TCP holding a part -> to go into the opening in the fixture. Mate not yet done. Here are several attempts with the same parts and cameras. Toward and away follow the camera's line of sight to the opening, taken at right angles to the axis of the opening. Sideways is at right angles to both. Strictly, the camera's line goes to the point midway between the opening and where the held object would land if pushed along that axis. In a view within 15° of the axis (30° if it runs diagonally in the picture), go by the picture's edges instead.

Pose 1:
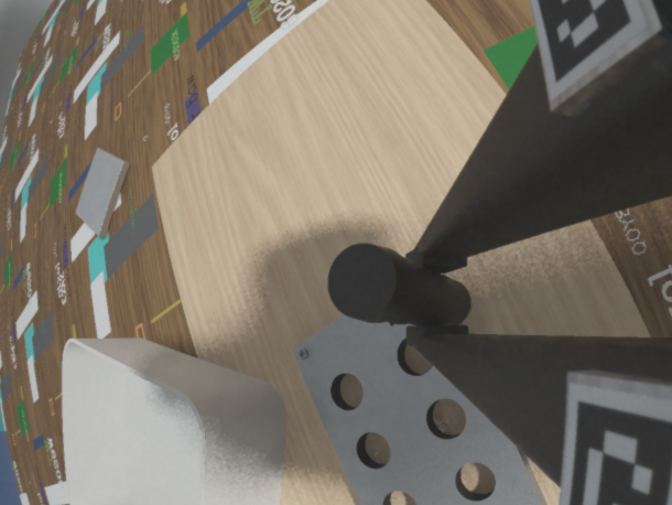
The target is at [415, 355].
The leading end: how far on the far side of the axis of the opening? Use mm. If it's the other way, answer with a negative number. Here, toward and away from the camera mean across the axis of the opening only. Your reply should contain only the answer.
-15.9

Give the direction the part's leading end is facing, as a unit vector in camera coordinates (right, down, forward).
[0.42, 0.04, 0.91]

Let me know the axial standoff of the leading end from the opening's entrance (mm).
0.5 mm

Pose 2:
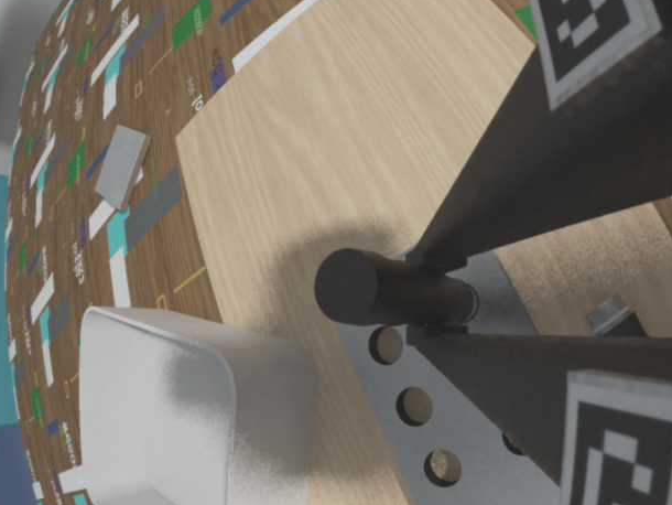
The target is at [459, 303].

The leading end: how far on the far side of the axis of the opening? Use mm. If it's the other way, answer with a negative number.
0.0

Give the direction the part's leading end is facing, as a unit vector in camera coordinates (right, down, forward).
[0.48, 0.02, 0.88]

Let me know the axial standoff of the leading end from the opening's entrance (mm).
1.3 mm

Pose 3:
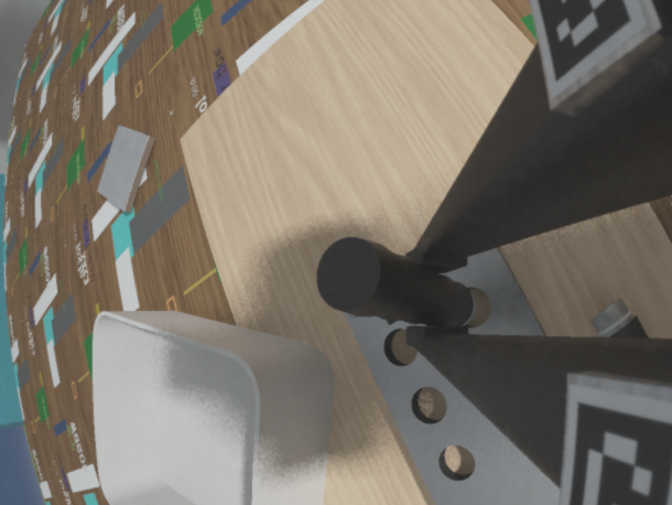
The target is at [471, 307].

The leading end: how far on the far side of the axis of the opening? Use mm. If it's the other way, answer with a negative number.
2.5

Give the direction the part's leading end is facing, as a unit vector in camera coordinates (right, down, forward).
[0.47, 0.07, 0.88]

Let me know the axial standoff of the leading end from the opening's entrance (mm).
11.3 mm

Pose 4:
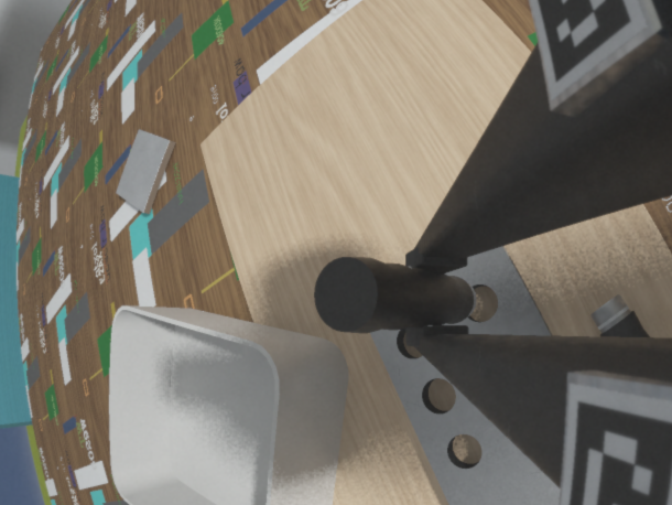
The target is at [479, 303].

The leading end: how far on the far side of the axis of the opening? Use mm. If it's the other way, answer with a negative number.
2.1

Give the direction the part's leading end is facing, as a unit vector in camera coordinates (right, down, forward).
[0.48, -0.02, 0.88]

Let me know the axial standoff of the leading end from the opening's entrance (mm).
24.3 mm

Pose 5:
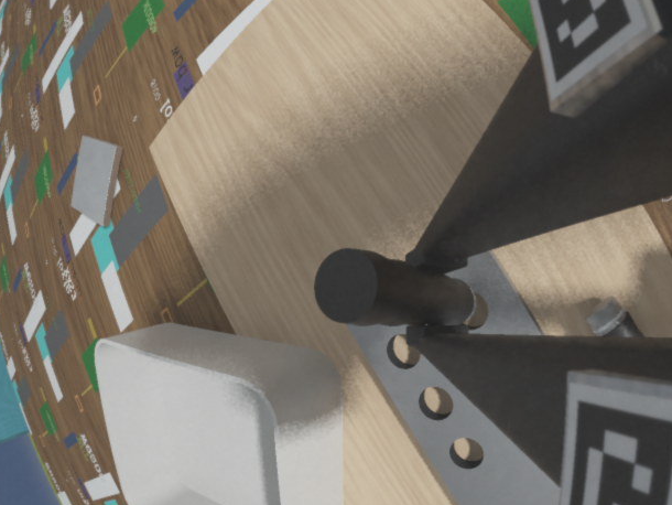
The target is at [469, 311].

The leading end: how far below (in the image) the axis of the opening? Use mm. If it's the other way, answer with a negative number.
-5.6

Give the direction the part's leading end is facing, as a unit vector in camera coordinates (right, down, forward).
[0.48, 0.02, 0.88]

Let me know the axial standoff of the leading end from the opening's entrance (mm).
15.7 mm

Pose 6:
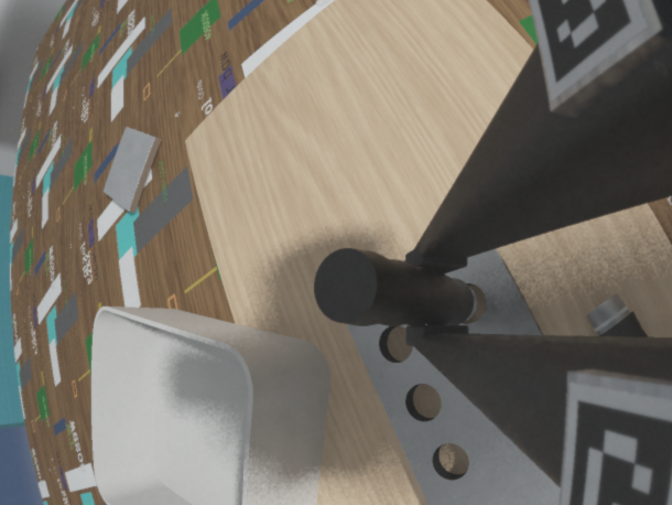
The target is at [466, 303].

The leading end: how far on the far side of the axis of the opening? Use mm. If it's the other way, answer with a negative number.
0.3

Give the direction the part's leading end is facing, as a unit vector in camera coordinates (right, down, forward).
[0.48, 0.02, 0.88]

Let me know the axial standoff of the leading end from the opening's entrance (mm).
10.0 mm

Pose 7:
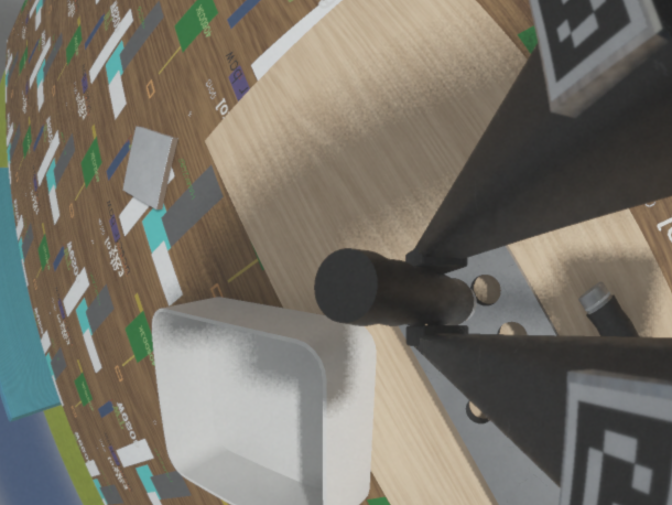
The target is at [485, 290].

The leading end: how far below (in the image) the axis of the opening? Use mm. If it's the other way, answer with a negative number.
-2.6

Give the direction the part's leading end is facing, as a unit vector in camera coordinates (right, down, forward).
[0.48, 0.02, 0.88]

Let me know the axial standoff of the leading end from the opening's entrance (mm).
59.8 mm

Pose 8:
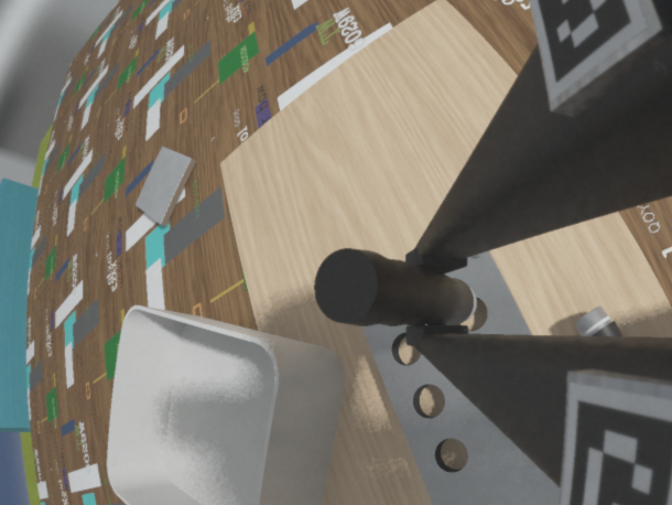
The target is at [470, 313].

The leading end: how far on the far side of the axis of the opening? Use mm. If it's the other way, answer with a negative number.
-5.4

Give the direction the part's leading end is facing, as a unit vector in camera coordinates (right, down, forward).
[0.48, 0.02, 0.88]

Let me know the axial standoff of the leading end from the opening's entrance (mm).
35.8 mm
